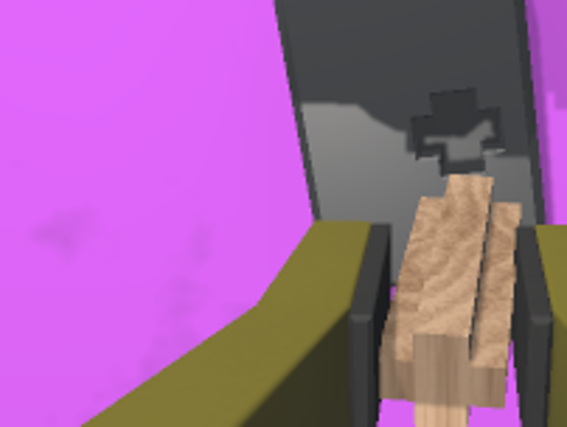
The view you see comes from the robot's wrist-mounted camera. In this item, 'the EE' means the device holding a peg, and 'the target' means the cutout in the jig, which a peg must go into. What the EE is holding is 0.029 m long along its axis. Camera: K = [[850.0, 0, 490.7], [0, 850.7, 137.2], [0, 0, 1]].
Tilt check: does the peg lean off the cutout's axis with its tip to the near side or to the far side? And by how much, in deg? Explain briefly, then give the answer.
If it were straight, the peg would be seen about 22° from end-on
It's seen about 35° from end-on
Its back end leans 35 - 22 = 13° to the far side, so its tip points to the near side
So: 13 deg to the near side

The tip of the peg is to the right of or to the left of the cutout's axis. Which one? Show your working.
Tip at x=470, y=218, cutout at x=458, y=134
Gap along the axis ≈ 33.6 mm
Pushed straight in, it lands at x=468, y=140
Its miss has a component of 10.3 px right
Scale that way ≈ 6.08 px/mm
Offset = 10.3 / 6.08 = 1.7 mm
So: Right

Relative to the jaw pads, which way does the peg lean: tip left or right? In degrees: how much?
6 deg right

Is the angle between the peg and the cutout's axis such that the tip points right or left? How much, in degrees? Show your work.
Tip at x=470, y=218
20 mm back along its center line: x=451, y=324
If it were straight, that would be at x=472, y=291
The difference has a component of 21.3 px left
At about 9.49 px/mm, that's 21.3 / 9.49 = 2.2 mm
Its back end leans asin(2.2 / 20) = 6° that way, so its tip points right
So: 6 deg right

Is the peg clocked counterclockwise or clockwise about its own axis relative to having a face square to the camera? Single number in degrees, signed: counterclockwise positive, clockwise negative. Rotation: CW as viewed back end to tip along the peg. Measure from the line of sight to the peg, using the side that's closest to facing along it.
7

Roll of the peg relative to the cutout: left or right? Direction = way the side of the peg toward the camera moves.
Right

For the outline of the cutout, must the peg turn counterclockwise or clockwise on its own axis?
Counterclockwise

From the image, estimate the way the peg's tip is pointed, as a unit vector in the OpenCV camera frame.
[0.08, -0.48, 0.87]

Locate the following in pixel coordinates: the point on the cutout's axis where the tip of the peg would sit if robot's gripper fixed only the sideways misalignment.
x=457, y=211
